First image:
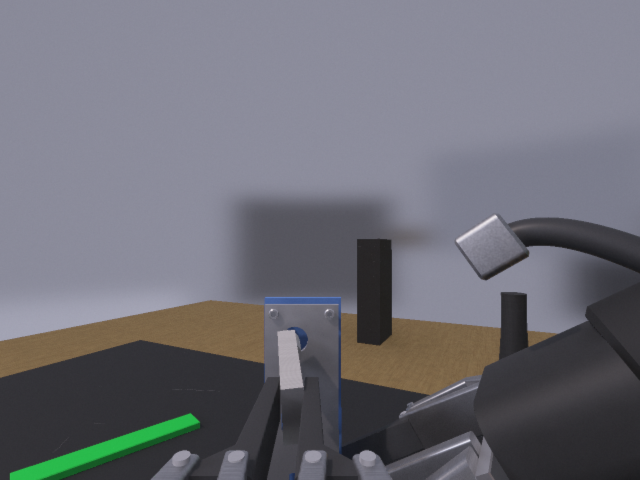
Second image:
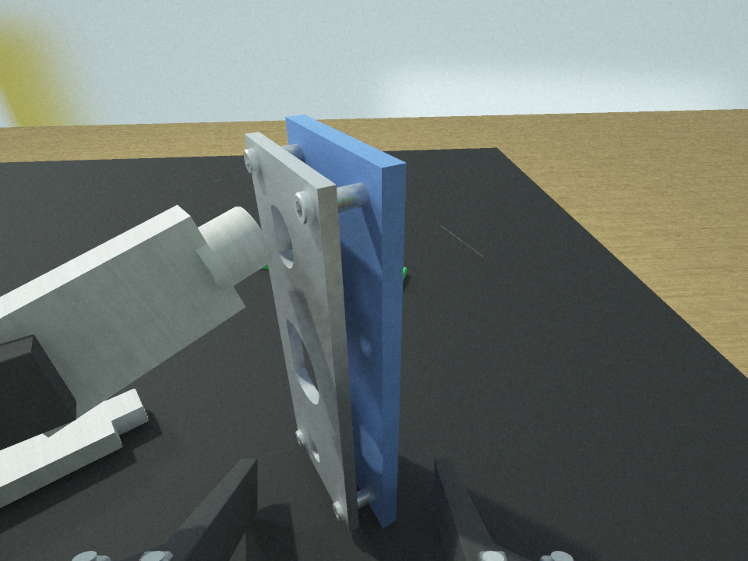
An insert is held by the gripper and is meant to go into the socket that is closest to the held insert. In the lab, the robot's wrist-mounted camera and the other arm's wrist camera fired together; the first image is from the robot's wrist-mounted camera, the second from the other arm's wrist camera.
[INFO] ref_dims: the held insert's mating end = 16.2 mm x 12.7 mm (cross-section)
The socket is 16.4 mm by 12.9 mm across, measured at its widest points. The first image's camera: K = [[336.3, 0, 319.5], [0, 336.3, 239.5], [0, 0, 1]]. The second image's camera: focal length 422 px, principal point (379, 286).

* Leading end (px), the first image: (286, 341)
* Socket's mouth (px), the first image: (294, 340)
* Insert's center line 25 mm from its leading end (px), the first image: (288, 366)
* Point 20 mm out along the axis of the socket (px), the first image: (291, 350)
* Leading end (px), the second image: (255, 233)
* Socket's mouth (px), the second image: (280, 237)
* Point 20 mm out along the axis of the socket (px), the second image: (198, 258)
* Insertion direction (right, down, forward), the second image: [0.86, -0.29, 0.43]
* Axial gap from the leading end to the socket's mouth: 5 mm
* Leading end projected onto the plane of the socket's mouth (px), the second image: (274, 229)
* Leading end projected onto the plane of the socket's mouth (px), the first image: (286, 339)

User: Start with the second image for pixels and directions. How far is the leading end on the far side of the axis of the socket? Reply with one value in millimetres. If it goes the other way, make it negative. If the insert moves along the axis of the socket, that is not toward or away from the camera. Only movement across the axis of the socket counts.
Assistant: 4

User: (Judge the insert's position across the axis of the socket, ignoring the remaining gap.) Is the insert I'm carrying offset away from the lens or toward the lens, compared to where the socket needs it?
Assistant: It's offset away from the lens.

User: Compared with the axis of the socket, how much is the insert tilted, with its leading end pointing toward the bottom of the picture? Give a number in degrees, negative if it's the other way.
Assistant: -17

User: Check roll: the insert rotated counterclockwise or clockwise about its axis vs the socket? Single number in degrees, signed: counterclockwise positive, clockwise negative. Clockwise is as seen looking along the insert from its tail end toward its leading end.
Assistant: 2
